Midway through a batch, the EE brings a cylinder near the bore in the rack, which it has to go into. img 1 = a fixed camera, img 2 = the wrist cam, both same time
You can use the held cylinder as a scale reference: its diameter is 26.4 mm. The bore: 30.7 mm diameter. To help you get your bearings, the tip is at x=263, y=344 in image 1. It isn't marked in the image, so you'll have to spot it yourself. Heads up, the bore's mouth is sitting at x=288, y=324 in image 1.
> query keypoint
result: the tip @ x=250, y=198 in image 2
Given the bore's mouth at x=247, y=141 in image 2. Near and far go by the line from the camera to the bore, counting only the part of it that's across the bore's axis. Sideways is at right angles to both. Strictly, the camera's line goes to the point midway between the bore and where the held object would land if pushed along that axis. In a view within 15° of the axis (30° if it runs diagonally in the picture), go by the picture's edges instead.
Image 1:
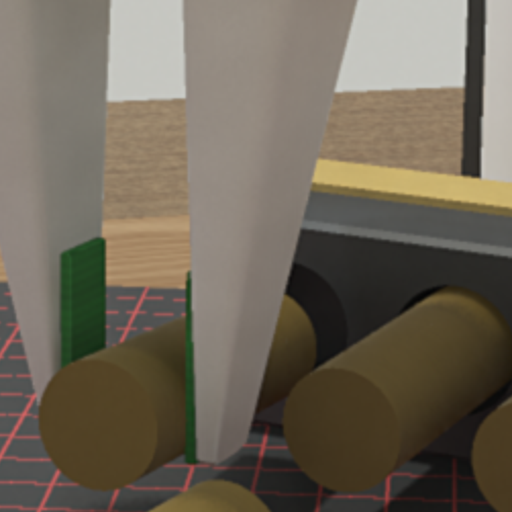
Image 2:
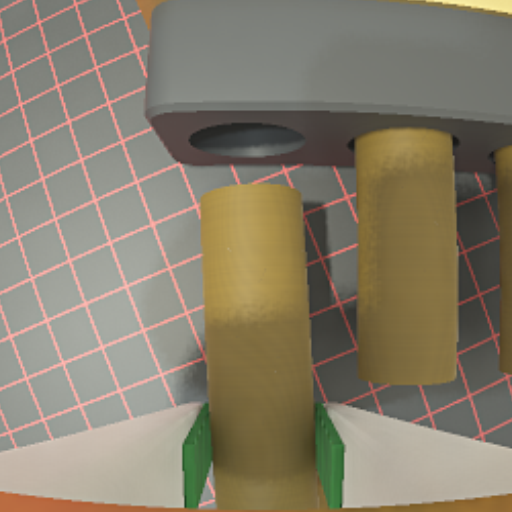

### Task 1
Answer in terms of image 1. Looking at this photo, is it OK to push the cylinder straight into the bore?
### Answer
No. Tilt the cylinder's tail end 5 degrees to the far side, pivoting on its tip. Then guide it straight in.
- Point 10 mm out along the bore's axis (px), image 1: x=269, y=335
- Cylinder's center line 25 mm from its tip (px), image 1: x=218, y=366
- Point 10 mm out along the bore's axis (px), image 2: x=247, y=178
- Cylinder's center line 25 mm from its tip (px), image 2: x=255, y=294
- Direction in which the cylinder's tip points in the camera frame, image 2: [-0.05, -1.00, 0.08]
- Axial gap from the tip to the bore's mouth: 0.015 m
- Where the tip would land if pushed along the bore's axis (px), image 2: x=251, y=142
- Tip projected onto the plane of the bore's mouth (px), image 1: x=292, y=327

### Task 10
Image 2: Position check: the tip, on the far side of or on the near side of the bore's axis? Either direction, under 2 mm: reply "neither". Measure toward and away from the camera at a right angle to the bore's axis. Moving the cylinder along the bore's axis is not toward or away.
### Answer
neither

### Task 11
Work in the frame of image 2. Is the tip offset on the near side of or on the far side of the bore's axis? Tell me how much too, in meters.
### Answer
0.001 m to the far side
